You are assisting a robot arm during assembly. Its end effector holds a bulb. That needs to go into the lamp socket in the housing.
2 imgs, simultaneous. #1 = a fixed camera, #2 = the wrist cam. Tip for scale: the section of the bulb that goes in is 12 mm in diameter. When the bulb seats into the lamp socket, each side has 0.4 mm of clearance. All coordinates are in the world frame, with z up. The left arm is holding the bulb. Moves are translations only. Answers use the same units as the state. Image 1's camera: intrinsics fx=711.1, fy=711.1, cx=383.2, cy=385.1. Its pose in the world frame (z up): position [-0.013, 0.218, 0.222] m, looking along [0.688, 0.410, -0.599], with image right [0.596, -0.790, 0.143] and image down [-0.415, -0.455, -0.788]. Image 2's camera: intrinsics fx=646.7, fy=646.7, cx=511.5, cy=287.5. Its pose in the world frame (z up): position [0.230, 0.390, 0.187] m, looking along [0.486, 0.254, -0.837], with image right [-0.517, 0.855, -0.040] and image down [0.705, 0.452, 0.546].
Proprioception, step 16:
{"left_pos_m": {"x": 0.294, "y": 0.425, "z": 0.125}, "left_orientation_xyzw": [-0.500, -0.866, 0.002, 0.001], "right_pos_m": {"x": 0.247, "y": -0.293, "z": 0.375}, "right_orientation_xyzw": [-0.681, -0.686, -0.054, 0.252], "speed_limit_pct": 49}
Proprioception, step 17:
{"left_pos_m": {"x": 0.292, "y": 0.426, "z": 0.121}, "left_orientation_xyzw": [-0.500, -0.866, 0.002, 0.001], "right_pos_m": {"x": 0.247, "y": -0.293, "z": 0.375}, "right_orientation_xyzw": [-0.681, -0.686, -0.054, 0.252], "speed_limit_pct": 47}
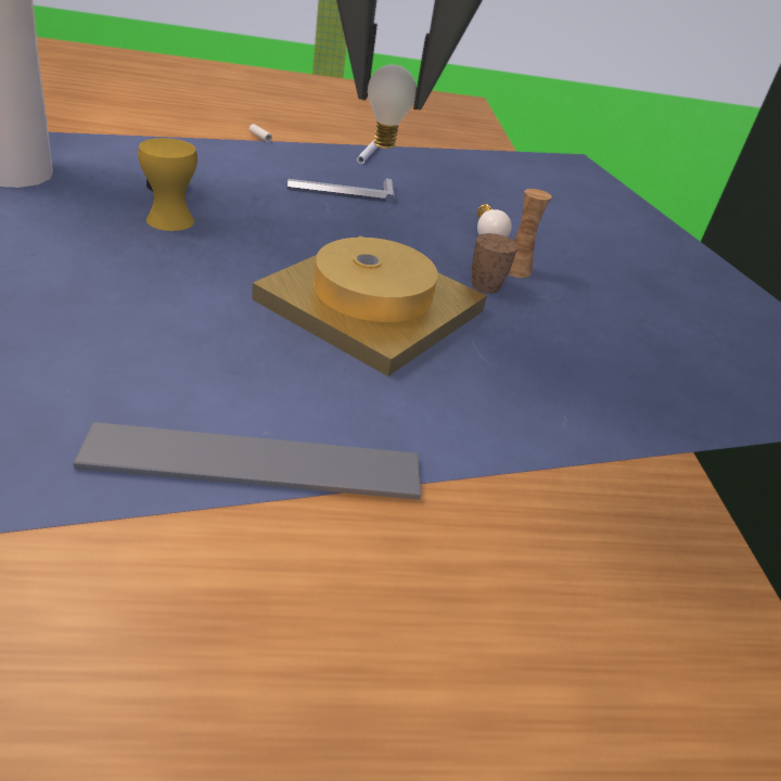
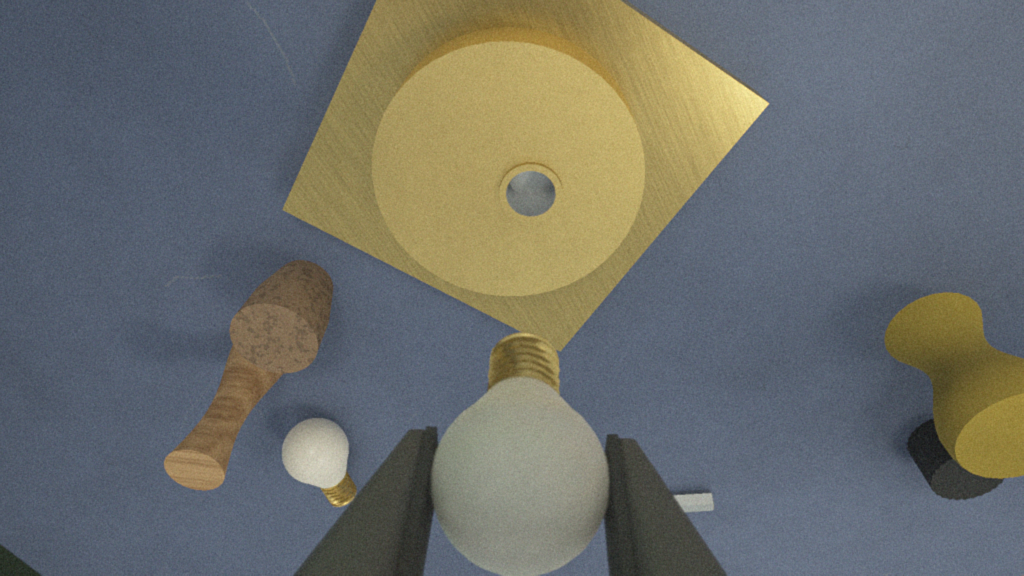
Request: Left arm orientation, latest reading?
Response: [-0.500, -0.866, 0.002, 0.001]
